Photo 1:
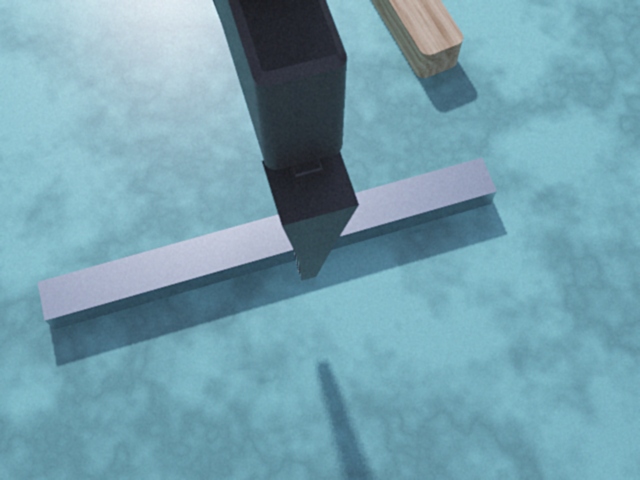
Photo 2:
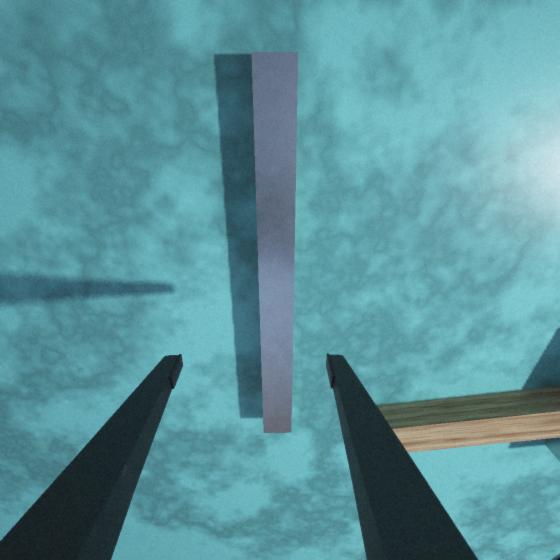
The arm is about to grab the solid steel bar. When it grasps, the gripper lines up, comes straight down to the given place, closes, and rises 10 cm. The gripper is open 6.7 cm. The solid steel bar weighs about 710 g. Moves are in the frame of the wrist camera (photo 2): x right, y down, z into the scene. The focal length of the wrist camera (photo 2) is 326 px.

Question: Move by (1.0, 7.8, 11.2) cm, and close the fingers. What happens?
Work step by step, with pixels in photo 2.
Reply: Open fingertips: (235, 421) and (318, 421)
Their height above the table: 0.7 cm
Way in: clear.
The fingers overlap it by 0.9 cm from their tips.
Width at the pads: 2.1 cm
Once gripped, the pads press on it head-on.
Weight: about 710 g
Center of mass: (276, 284), 12.4 cm horizontally from the middle of where it's gripped
That's more twist than the pads can resist.
Answer: It swings in the fingers, since they grip too far from its center of mass.
